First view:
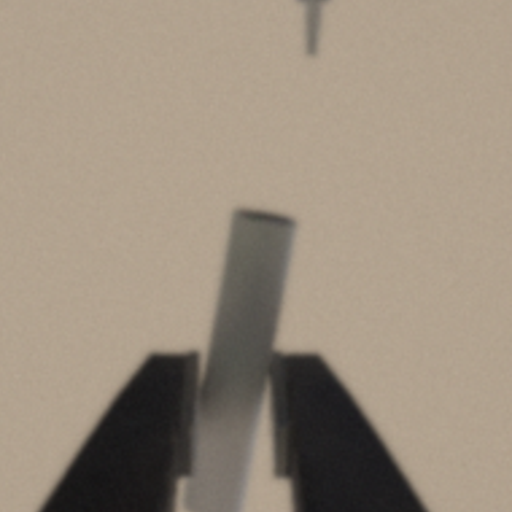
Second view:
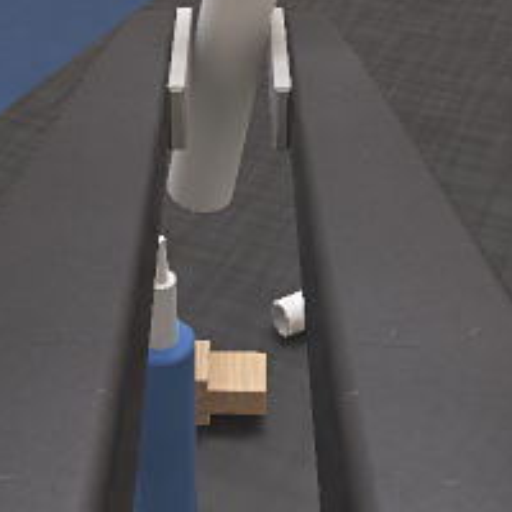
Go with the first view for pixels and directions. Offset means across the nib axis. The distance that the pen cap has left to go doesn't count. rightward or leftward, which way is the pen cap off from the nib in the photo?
leftward
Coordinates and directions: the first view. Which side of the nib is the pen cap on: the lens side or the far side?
the lens side
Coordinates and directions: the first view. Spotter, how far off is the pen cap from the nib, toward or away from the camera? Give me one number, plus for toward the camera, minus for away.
+20.2 mm
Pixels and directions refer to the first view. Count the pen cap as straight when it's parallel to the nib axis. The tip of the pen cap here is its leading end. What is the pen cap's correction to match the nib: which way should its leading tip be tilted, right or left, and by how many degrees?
Left, 9 degrees
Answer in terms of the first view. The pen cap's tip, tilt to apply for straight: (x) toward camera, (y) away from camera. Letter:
x
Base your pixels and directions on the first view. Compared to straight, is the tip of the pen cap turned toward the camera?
No
